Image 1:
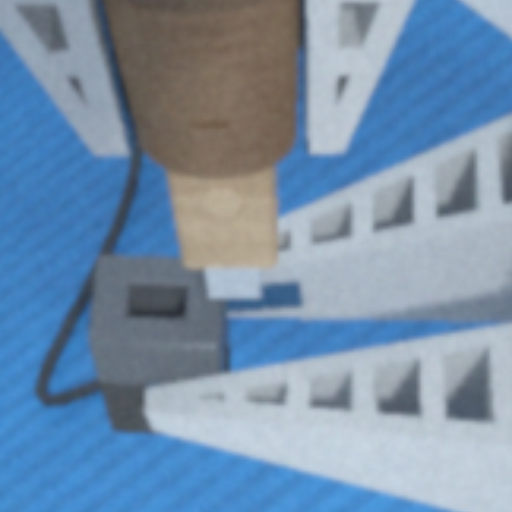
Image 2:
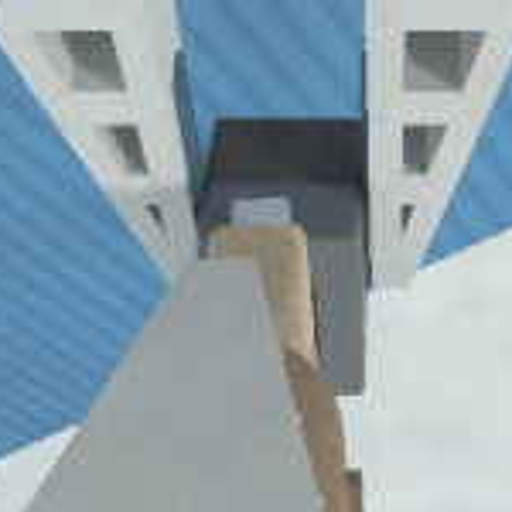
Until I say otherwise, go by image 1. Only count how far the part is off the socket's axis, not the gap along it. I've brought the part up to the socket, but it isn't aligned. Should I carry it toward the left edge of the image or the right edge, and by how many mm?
The left edge, 12.2 mm
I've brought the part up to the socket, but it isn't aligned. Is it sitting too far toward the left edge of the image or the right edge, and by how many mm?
The right edge, 12.2 mm
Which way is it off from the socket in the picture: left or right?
Right
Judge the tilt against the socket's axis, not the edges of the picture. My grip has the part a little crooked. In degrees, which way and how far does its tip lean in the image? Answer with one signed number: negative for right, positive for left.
-3°
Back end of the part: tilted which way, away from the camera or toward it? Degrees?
Toward the camera, 2°
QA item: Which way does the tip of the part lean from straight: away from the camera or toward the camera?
The tip leans 2° away from the camera.
